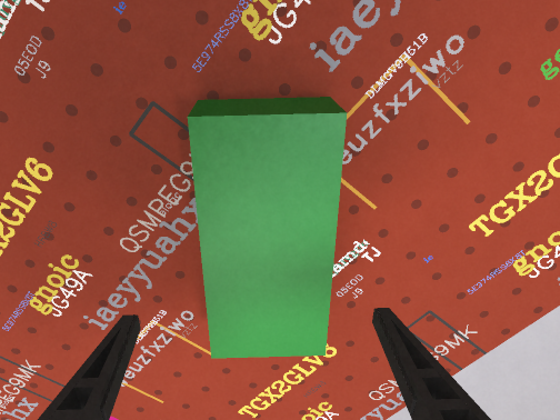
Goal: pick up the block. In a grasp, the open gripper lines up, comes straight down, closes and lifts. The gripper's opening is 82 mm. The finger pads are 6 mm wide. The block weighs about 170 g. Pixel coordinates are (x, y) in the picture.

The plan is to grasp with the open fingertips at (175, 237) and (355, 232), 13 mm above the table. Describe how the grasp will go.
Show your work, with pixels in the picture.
Way in: clear.
The fingers overlap it by 16 mm from their tips.
Width at the pads: 54 mm
Once gripped, the pads press on it head-on.
Weight: about 170 g
Center of mass: (266, 237), 0 mm horizontally from the middle of where it's gripped
The pads can hold that.
Answer: It's held firmly, and lifts cleanly.
